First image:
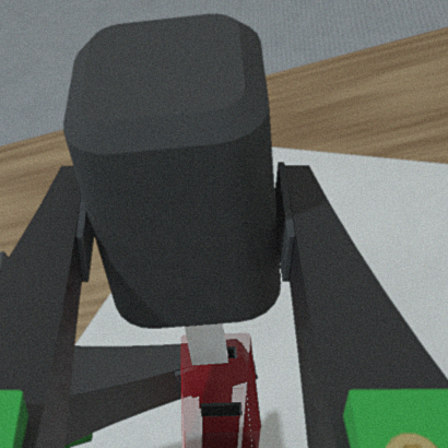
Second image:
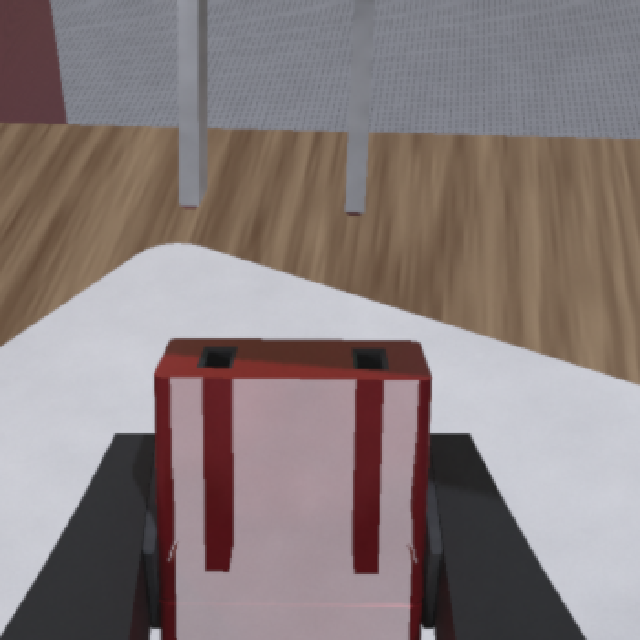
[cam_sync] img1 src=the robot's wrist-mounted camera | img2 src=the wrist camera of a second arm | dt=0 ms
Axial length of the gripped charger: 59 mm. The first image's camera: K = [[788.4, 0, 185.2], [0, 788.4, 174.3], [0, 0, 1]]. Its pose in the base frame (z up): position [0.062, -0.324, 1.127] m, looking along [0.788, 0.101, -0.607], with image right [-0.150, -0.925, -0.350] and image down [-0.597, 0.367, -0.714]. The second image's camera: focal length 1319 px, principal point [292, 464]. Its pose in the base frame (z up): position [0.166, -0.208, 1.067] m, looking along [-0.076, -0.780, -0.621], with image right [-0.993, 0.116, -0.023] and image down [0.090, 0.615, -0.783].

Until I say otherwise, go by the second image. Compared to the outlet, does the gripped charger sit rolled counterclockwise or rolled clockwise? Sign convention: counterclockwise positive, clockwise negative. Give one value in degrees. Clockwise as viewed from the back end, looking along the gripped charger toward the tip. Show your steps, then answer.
Across its tip, its midline runs from [184, 200] to [364, 207]
Matched to the outlet, that would run from [184, 201] to [364, 206]
So it's rolled about 2° clockwise
Answer: -2
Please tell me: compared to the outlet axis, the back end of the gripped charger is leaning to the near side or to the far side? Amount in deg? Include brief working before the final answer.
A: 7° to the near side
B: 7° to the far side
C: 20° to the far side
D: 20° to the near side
If it were straight, the gripped charger would be seen about 83° from end-on
It's seen about 76° from end-on
Its back end leans 83 - 76 = 7° to the near side, so its tip points to the far side
Answer: A
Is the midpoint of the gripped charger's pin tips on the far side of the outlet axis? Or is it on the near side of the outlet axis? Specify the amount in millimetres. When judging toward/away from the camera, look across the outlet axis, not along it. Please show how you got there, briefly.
The second image: tip at [274, 203], outlet at [293, 357]
The first image: tip at [209, 331], outlet at [219, 380]
Let g be the gap along the axis, d the offset away from the second image's camera, and s the offset to the right in the second image
s ≈ -1.7 mm
In the second image it looks 12.1 mm out along the axis: 0.97 g + 0.23 d = 12.1
In the first image it looks -2.2 mm across the axis (right is positive): 0.99 d + 0.13 s = -2.2
Solving: g = 12.9 mm, d = -2.0 mm
Answer: 2.0 mm to the near side
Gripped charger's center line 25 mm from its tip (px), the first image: [193, 239]
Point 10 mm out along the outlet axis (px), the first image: [220, 348]
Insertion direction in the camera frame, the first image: [0.00, 0.75, 0.66]
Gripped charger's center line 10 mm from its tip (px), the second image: [277, 73]
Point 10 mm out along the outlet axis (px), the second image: [294, 237]
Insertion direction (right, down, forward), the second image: [-0.01, 0.95, 0.31]
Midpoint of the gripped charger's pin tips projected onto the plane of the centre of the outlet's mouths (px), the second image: [273, 363]
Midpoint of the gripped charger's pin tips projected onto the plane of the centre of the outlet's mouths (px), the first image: [208, 373]
